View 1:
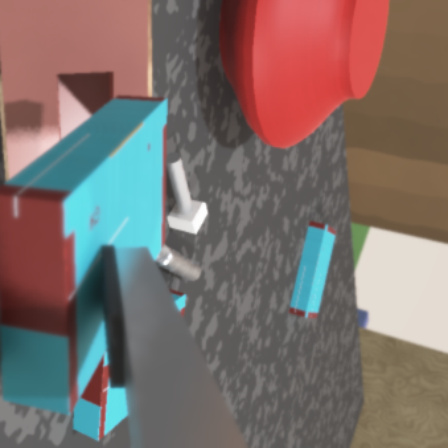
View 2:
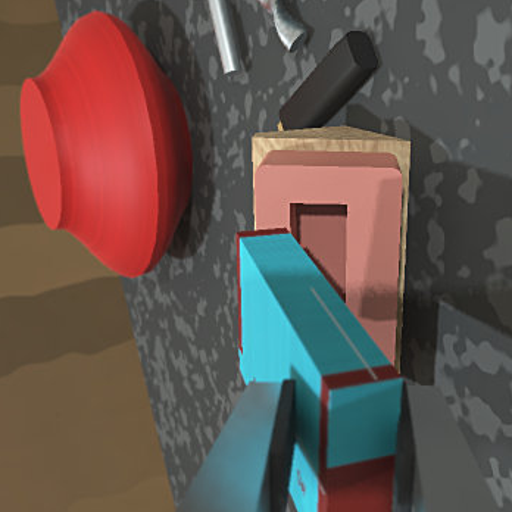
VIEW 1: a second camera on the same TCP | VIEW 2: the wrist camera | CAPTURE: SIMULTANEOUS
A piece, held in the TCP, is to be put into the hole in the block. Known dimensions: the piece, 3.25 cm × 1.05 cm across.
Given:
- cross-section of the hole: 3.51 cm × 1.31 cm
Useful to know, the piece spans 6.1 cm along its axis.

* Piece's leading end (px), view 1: (142, 169)
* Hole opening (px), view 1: (87, 144)
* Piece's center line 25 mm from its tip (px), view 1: (107, 212)
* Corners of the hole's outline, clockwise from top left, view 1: (56, 74), (113, 71), (116, 210), (63, 212)
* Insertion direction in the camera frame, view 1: [-0.01, -0.33, 0.94]
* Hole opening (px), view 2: (318, 275)
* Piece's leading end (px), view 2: (262, 299)
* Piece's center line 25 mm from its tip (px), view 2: (293, 357)
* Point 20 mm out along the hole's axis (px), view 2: (313, 308)
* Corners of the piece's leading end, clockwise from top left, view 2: (235, 231), (285, 227), (285, 361), (239, 368)
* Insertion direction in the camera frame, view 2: [-0.01, -0.33, 0.94]
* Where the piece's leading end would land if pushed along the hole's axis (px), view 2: (270, 273)
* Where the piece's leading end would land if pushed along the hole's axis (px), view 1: (135, 143)

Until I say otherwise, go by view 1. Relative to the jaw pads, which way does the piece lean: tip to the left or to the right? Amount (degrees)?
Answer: Right, 20 degrees

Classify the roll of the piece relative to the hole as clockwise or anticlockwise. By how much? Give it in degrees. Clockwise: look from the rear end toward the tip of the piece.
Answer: Clockwise, 1 degree

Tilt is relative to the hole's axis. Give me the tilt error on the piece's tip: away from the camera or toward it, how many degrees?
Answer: Away from the camera, 7°

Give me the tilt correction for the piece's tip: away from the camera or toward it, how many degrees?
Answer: Toward the camera, 7°

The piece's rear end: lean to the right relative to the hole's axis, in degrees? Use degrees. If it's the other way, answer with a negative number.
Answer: -20

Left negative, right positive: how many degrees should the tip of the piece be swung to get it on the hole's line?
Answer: -20°

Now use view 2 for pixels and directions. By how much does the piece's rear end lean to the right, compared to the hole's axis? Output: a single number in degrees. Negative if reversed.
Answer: 21

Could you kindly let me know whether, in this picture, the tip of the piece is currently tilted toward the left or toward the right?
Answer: The tip is tilted toward the left.
